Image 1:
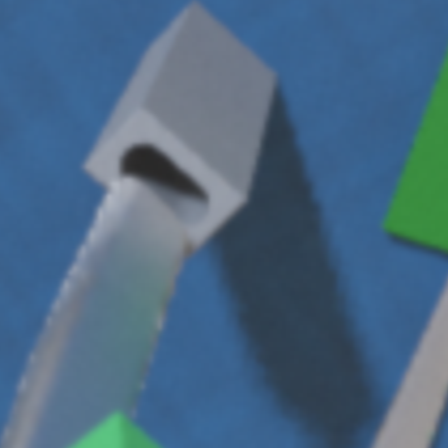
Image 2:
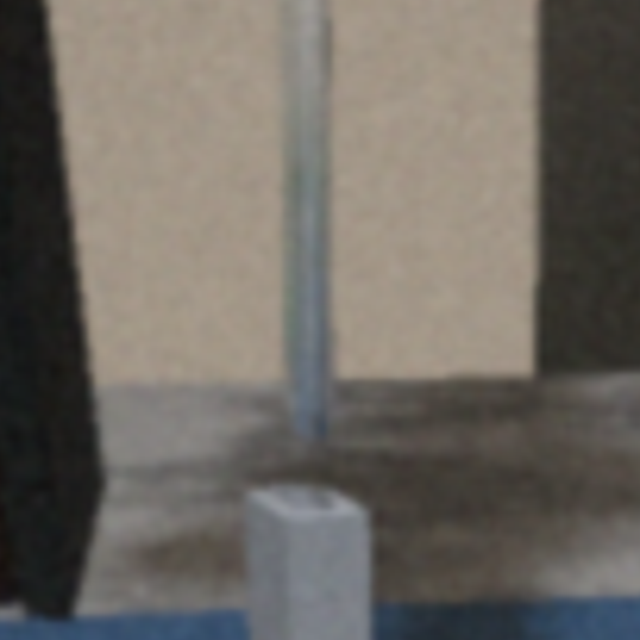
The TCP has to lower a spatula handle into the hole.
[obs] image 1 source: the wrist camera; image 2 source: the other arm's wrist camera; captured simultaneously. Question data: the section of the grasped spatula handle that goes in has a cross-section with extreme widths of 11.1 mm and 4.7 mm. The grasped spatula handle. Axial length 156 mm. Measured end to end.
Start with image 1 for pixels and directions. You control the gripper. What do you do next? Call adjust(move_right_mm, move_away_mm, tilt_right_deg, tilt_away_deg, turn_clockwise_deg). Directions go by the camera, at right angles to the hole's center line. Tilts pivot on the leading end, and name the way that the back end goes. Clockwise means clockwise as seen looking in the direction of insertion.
adjust(0.3, -0.5, 0, 0, -5)
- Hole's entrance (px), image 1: [164, 185]
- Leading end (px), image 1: [152, 208]
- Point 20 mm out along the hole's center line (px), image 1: [144, 234]
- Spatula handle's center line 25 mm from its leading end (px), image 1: [125, 277]
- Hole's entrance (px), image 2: [306, 499]
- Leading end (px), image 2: [309, 433]
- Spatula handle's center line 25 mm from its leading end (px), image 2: [307, 233]
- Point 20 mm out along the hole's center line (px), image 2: [304, 343]
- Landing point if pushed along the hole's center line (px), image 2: [310, 499]
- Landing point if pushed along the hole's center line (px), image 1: [160, 187]
